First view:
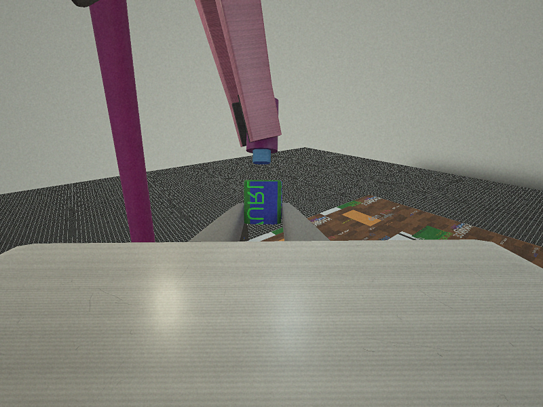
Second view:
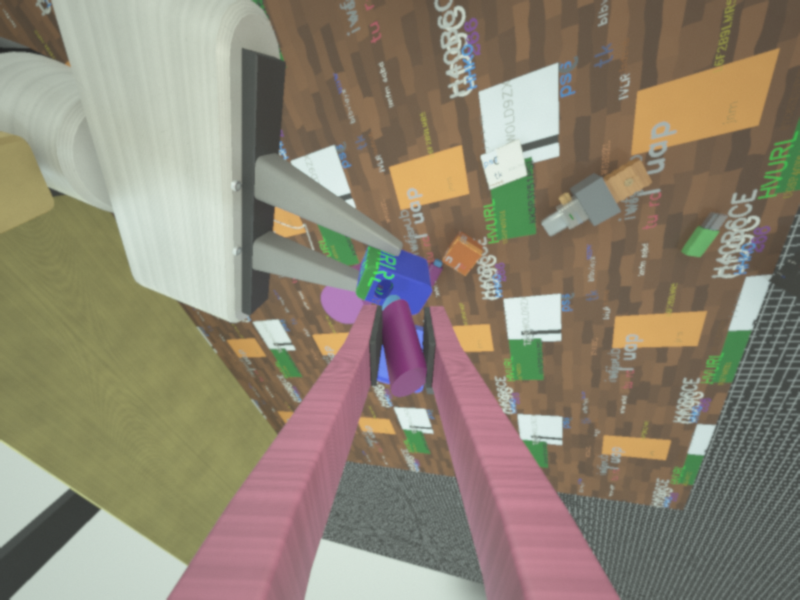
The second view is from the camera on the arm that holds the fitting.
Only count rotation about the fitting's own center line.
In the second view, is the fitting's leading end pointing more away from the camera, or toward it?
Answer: away

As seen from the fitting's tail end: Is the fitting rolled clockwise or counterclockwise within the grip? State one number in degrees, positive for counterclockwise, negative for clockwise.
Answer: -23.4
